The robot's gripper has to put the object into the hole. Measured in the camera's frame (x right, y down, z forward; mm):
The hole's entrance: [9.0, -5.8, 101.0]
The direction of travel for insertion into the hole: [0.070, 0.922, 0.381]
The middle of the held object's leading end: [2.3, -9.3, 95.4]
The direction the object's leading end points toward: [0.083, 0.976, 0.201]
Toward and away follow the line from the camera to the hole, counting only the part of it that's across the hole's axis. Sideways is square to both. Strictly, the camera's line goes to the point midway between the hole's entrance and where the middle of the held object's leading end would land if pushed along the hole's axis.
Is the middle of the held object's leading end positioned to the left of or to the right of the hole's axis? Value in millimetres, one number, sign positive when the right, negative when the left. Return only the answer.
-6
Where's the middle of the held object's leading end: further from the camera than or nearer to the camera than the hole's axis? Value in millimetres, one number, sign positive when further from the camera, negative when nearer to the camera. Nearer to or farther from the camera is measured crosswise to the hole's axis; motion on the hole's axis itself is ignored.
-4
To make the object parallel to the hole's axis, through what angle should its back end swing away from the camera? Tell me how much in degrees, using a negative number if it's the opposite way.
-11
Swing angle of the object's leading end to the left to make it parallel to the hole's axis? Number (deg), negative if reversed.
1
